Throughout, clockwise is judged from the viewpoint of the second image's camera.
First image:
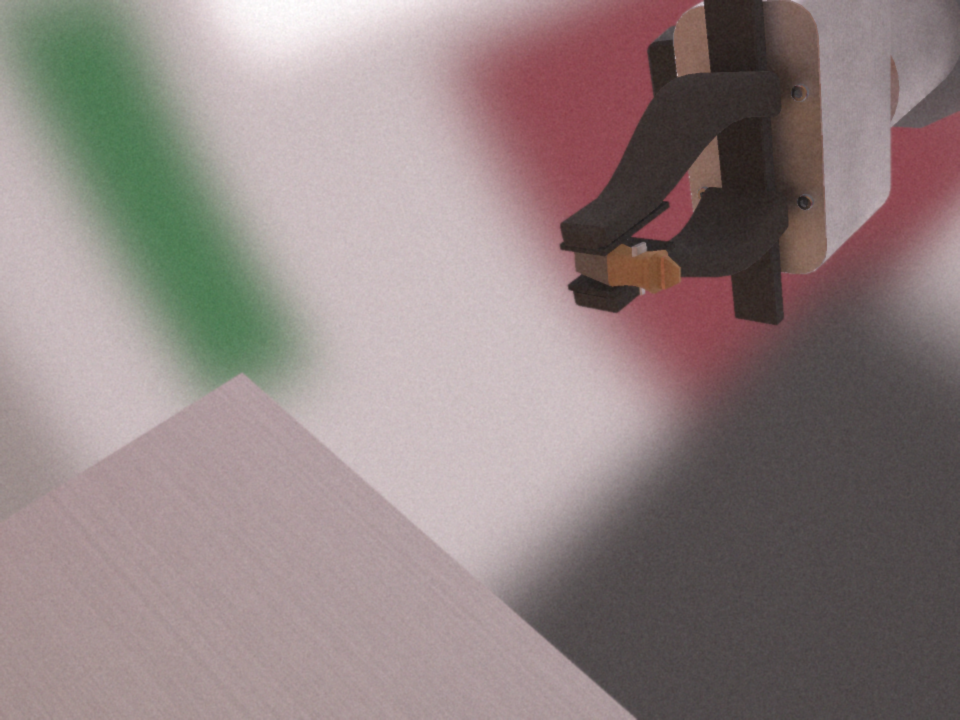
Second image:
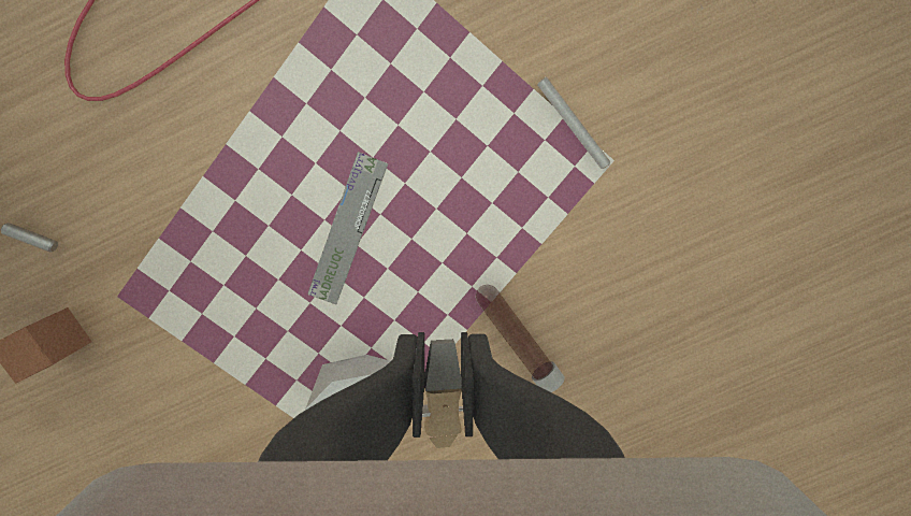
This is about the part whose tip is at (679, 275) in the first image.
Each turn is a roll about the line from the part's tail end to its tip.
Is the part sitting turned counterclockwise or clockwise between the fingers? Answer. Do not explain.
Counterclockwise
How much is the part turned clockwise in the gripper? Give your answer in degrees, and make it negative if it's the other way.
-9.6
